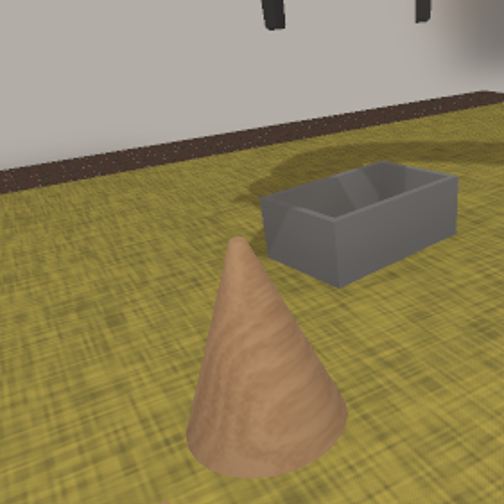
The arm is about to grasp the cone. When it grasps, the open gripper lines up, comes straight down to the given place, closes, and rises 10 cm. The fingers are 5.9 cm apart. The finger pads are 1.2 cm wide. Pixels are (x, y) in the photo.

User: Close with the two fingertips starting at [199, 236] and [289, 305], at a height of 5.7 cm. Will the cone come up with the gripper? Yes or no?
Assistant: Yes
